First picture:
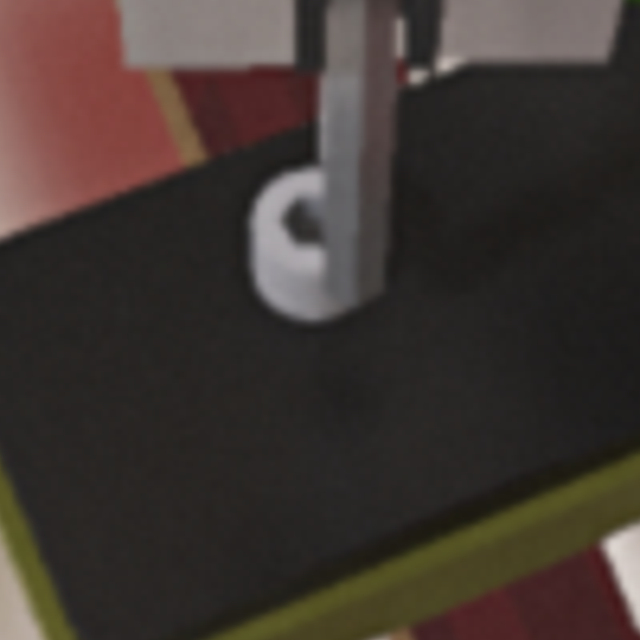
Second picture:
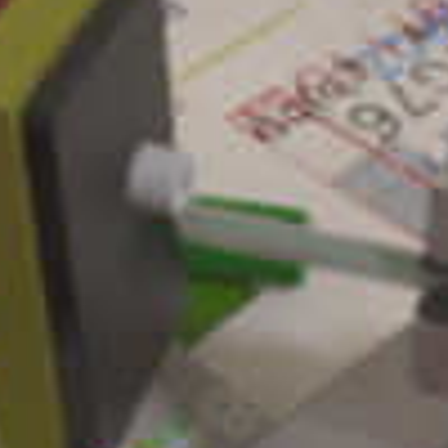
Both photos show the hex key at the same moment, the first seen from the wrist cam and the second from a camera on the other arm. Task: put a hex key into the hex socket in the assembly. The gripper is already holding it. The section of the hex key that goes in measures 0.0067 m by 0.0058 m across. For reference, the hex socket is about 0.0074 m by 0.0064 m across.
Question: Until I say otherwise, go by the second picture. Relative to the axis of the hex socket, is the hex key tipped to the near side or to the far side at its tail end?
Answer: near side

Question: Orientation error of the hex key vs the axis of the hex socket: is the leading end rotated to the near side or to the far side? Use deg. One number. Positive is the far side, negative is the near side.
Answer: 3

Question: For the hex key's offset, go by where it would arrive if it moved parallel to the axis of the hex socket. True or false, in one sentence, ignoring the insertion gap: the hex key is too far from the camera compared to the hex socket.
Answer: False, it is not too far from the camera.

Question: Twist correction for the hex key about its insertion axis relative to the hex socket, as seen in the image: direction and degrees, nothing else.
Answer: counterclockwise 24°

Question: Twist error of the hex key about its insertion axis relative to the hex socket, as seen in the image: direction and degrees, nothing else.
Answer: clockwise 24°

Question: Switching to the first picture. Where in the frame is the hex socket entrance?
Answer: (315, 220)

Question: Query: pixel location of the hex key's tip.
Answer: (352, 279)

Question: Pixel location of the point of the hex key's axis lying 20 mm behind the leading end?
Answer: (356, 172)

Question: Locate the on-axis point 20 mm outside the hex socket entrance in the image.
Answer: (319, 103)

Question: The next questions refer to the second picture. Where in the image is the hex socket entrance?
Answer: (184, 184)

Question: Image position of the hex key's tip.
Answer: (181, 219)

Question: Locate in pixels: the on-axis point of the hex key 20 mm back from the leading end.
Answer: (282, 240)

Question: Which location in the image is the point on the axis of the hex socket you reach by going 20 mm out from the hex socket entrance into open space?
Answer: (283, 205)

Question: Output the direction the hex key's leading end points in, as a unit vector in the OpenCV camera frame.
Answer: [-0.92, -0.11, 0.37]

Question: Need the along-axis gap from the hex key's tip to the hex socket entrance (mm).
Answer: 3

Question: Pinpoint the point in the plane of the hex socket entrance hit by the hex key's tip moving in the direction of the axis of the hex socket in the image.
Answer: (166, 215)

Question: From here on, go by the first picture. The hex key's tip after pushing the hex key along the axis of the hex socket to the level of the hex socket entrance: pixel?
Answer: (351, 294)
